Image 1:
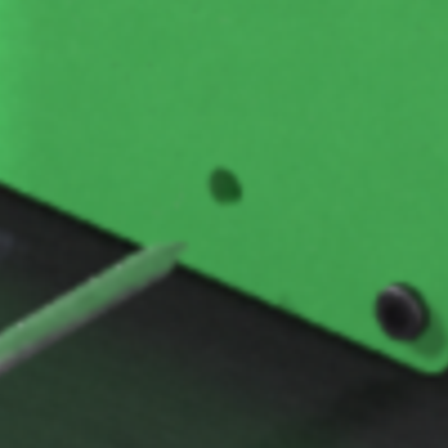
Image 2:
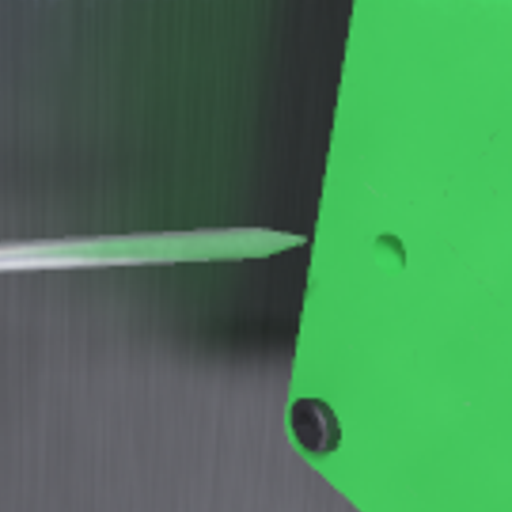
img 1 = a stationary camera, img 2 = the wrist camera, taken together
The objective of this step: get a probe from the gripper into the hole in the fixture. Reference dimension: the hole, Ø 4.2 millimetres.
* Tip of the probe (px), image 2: (304, 239)
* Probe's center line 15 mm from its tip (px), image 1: (91, 299)
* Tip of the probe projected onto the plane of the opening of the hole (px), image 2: (360, 238)
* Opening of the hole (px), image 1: (225, 188)
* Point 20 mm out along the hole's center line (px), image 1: (92, 258)
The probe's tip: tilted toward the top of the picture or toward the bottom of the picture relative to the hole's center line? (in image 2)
Up
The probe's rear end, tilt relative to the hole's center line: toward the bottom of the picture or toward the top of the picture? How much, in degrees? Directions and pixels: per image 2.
Down, 2°
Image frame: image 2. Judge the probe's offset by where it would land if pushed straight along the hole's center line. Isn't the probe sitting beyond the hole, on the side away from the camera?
Yes
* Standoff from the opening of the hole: 5.5 mm
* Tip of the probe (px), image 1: (187, 243)
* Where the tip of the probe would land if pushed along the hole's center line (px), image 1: (222, 223)
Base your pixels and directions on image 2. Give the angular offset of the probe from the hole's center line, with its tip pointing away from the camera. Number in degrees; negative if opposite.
-1
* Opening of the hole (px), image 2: (389, 253)
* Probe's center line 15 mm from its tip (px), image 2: (154, 248)
